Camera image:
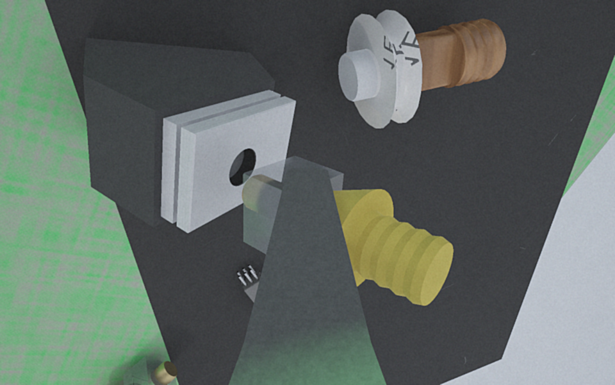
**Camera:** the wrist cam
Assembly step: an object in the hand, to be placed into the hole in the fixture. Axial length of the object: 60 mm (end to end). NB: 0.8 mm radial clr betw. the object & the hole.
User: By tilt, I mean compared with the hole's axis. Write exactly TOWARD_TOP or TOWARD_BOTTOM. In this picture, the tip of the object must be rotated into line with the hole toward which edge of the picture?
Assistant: TOWARD_TOP
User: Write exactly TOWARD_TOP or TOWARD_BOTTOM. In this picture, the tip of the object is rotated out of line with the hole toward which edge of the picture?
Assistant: TOWARD_BOTTOM
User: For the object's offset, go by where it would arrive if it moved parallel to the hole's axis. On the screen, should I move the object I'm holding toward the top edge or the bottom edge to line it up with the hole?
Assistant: top
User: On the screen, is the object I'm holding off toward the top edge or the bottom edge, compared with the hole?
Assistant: bottom
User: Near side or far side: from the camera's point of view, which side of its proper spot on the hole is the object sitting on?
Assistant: Near side
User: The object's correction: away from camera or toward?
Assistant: Away from the camera.
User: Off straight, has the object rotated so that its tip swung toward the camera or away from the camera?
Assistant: Away from the camera
